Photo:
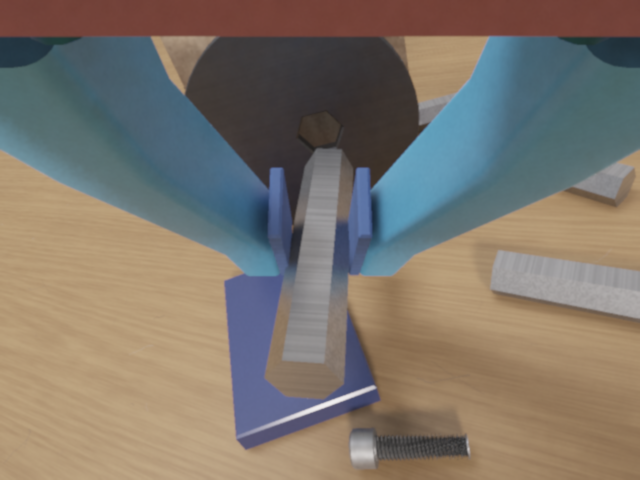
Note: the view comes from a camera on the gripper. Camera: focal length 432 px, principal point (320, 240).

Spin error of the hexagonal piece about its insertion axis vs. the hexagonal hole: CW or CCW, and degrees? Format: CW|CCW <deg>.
CW 15.0

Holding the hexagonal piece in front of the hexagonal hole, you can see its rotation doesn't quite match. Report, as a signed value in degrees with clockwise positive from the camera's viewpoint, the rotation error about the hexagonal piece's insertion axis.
+15.0 degrees

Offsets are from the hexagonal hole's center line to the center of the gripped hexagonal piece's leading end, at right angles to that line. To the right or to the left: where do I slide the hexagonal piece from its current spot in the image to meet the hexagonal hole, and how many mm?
To the left, 2.6 mm

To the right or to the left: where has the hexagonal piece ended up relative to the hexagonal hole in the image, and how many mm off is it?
To the right, 2.6 mm

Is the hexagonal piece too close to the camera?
Yes.

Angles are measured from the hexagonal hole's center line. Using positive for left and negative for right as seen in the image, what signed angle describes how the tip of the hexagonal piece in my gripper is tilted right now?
-5.2°
